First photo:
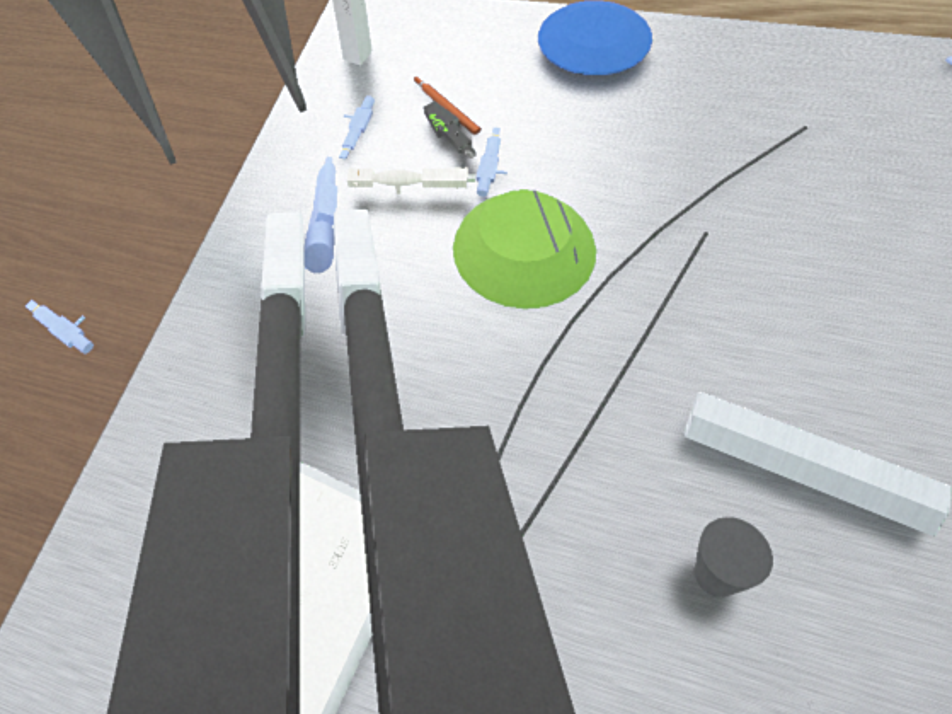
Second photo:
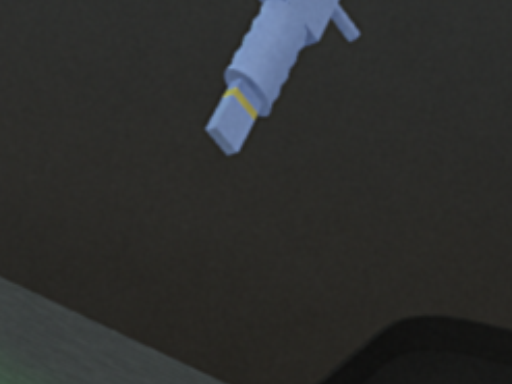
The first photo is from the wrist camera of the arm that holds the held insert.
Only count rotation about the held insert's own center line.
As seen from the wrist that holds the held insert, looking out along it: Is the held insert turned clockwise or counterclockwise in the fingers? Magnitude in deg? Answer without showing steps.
Clockwise, 19°
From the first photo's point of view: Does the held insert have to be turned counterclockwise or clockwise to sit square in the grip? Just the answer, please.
Counterclockwise
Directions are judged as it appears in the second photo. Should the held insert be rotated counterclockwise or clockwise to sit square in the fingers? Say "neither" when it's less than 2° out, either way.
Clockwise
